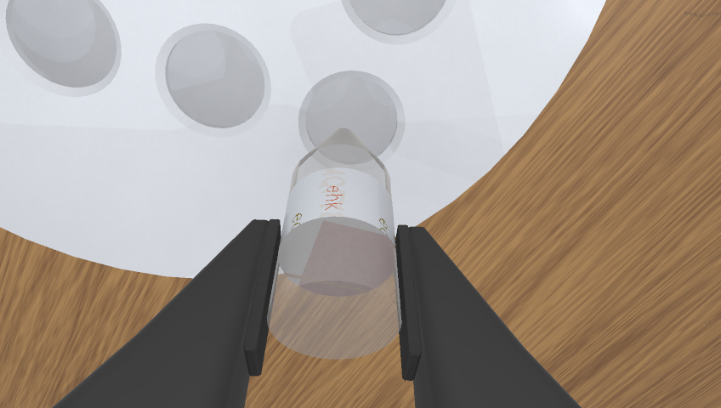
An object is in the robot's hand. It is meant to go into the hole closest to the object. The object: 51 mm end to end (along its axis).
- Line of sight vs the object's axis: 32.9°
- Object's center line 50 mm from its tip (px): (334, 316)
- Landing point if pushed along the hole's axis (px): (343, 132)
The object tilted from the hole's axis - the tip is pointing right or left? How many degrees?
Right, 3.0°
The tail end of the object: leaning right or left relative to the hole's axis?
Left
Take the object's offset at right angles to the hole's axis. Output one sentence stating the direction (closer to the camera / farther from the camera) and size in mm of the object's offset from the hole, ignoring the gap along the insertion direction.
The object is 2 mm farther from the camera.
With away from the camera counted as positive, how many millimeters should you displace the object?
-2 mm
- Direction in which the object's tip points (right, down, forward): [0.00, -0.66, 0.75]
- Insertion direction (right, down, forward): [-0.05, -0.48, 0.87]
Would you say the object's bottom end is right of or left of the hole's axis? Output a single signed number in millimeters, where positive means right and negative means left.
-2
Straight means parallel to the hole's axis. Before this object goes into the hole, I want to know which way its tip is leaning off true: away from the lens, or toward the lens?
Toward the lens
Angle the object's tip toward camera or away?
away
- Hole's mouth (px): (352, 124)
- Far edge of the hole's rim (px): (354, 167)
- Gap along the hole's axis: 3 mm
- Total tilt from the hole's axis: 12.4°
